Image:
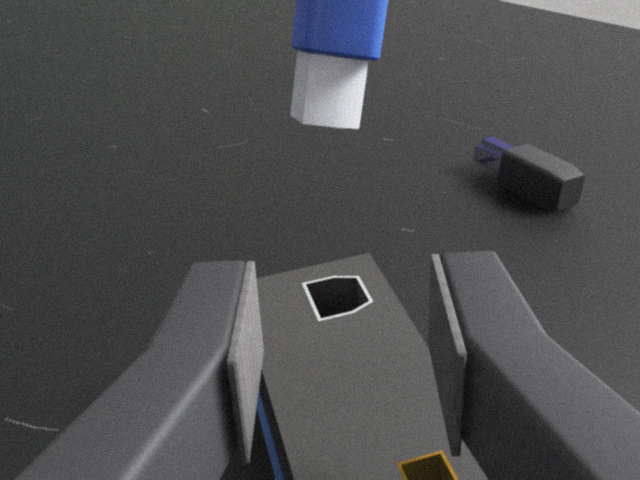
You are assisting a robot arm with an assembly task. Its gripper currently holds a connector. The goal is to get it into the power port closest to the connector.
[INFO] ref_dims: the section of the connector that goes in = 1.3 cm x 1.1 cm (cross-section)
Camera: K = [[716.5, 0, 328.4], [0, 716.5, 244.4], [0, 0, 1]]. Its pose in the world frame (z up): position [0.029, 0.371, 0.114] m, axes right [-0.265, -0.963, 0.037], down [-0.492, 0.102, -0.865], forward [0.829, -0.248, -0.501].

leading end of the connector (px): (324, 123)
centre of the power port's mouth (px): (338, 295)
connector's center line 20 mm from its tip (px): (338, 13)
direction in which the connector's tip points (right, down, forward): [-0.13, 0.96, 0.27]
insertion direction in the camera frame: [0.09, 0.84, 0.53]
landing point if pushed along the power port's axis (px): (340, 290)
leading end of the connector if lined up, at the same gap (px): (321, 127)
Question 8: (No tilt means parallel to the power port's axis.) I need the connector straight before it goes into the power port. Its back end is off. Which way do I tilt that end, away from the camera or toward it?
Toward the camera.
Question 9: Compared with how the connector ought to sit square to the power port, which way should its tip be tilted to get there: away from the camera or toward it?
Away from the camera
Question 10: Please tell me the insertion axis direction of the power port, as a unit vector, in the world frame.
[0.00, -0.13, -0.99]
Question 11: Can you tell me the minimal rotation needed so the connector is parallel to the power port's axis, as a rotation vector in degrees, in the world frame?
[-16, -12, 2]
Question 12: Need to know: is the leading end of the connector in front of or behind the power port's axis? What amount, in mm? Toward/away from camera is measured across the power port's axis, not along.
behind, 1.6 mm
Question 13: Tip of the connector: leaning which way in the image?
Left
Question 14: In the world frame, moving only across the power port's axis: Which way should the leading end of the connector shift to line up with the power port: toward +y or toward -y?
+y
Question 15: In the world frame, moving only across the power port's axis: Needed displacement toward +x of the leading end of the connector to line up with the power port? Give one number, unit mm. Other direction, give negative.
-1.4
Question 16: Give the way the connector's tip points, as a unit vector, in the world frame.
[-0.21, 0.16, -0.96]
